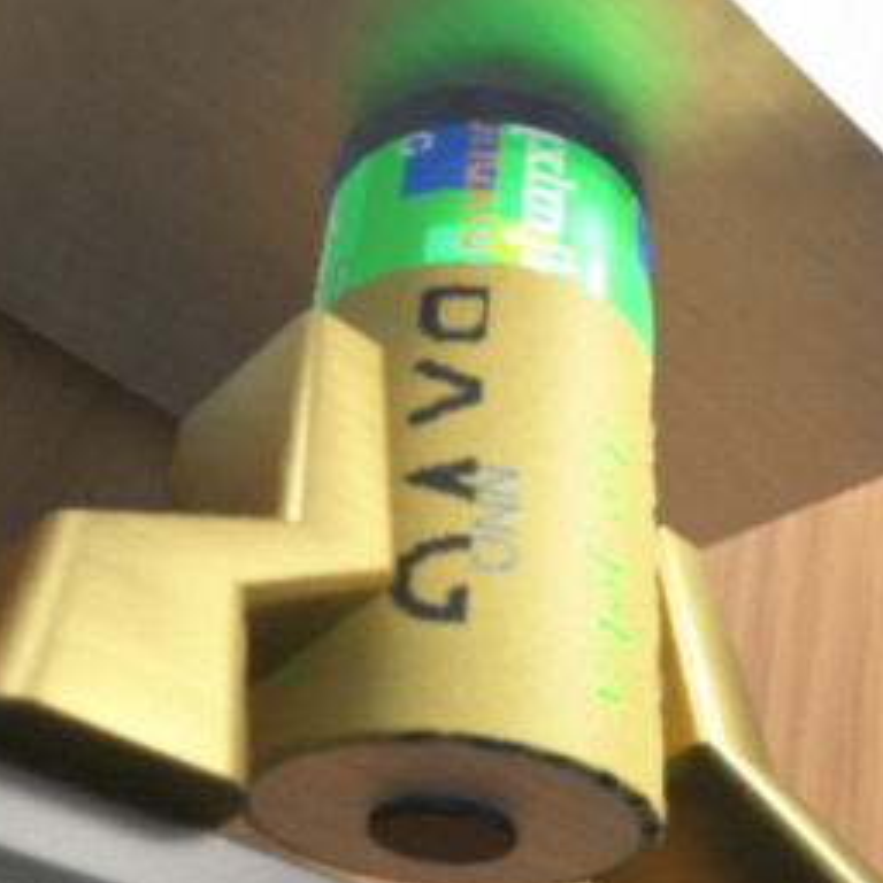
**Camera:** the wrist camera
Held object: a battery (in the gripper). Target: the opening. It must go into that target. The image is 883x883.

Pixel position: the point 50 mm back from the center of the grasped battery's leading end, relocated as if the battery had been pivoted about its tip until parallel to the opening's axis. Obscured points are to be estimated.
(431, 677)

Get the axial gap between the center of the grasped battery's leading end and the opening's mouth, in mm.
4.3 mm

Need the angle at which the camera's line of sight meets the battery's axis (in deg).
47 deg

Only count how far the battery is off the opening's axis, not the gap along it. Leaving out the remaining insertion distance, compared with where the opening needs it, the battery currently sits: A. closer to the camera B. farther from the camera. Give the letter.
A

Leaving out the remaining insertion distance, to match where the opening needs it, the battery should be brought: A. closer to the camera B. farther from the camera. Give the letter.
B

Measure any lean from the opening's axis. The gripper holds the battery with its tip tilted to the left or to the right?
The tip is tilted to the left.

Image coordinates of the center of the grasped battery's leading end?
(486, 239)

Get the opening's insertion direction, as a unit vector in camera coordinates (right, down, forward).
[0.13, -0.75, 0.64]

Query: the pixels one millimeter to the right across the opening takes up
9.4

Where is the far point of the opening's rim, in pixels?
(469, 323)

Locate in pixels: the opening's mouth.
(482, 216)

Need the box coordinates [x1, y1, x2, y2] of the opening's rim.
[322, 86, 647, 324]

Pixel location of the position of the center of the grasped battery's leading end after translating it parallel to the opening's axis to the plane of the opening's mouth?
(489, 211)

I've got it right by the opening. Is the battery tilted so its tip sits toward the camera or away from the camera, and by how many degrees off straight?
Tip toward the camera, 2°

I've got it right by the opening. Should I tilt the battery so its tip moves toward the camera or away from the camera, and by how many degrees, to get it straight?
Tip away from the camera, 2°

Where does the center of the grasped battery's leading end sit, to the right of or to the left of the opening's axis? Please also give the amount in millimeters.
right, 0.7 mm

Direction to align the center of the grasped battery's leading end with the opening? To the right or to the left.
left

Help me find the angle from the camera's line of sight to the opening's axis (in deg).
44 deg

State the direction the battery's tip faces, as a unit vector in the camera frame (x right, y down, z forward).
[0.10, -0.78, 0.62]
